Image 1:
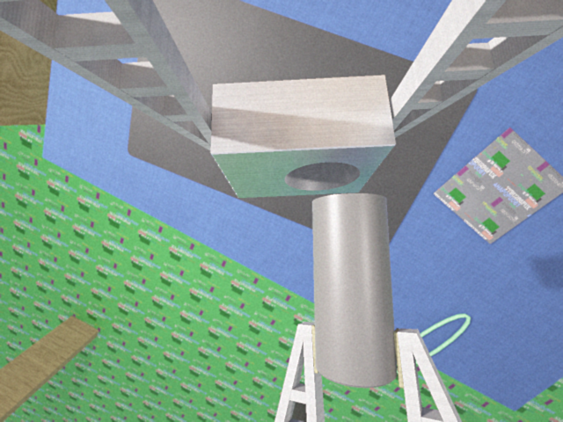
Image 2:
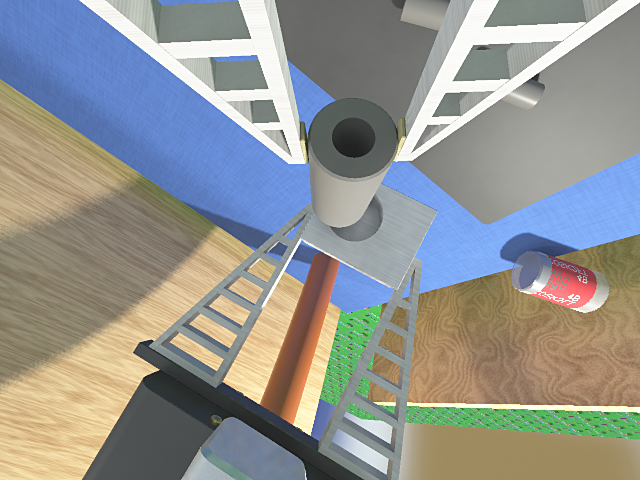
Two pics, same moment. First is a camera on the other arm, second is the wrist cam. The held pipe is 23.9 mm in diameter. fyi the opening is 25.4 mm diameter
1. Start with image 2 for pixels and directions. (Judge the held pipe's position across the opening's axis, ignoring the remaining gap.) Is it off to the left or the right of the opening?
left
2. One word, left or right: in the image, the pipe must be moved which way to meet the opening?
right
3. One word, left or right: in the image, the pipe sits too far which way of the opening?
left
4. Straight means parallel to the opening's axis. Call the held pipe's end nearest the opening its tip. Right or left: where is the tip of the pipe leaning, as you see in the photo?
left
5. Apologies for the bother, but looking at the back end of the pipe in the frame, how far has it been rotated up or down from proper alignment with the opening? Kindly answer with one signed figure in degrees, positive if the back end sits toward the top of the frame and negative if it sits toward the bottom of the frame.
+4.1°
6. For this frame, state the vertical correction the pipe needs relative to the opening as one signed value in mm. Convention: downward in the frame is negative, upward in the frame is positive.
-4.3 mm
